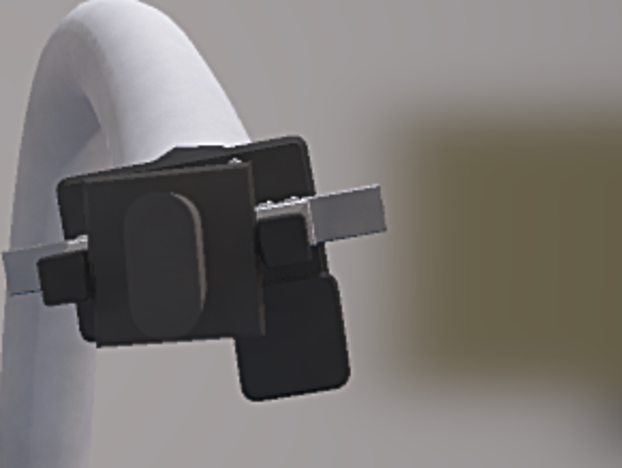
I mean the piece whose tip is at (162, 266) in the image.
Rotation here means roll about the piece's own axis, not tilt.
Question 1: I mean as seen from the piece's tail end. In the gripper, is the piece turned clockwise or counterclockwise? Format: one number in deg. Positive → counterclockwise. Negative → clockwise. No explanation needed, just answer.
4.8
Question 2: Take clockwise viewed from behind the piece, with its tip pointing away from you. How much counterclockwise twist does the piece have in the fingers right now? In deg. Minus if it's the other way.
4.8
